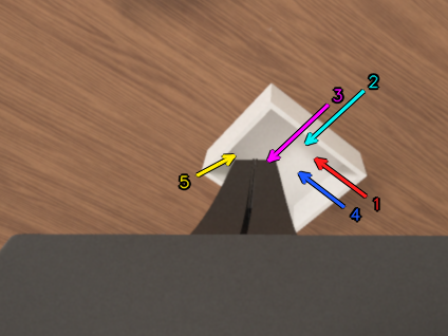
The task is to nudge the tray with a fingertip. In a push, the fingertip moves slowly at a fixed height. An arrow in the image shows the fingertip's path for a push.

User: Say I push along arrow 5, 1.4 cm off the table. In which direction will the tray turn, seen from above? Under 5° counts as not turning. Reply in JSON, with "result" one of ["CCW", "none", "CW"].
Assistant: {"result": "CW"}
